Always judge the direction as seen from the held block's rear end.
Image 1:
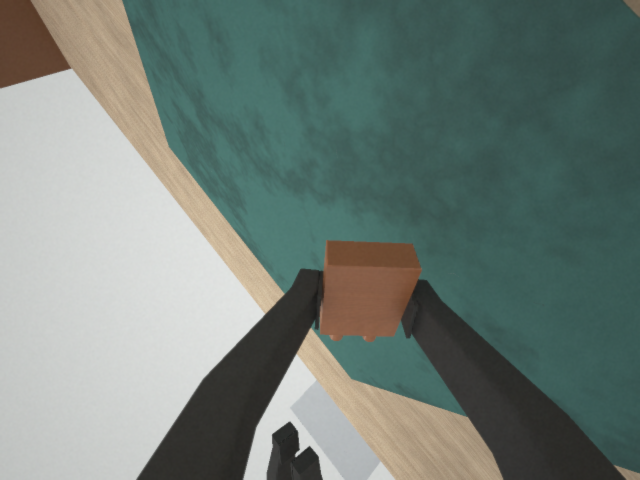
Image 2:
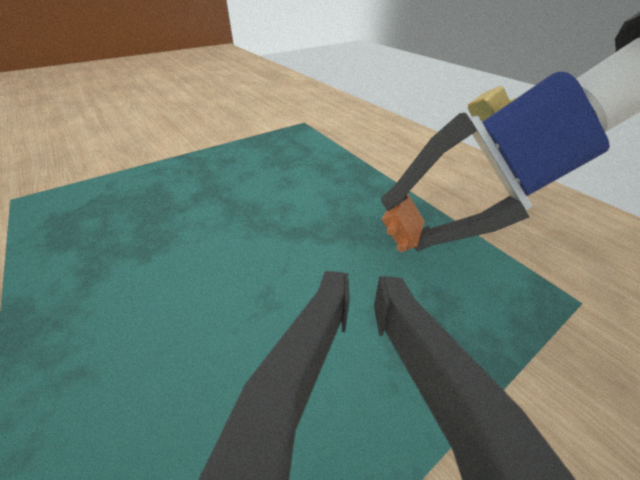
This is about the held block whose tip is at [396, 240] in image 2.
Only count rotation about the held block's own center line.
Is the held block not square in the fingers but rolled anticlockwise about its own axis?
Yes
